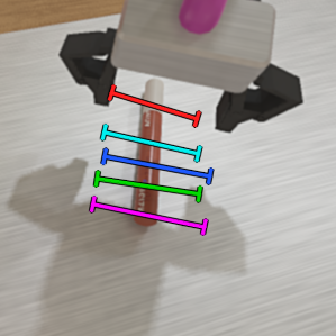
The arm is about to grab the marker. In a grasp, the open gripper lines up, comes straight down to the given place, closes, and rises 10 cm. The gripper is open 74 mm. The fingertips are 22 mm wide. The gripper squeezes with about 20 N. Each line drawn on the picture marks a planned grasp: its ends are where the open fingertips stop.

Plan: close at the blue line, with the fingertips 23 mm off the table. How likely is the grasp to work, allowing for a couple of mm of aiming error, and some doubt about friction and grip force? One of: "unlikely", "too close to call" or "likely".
unlikely
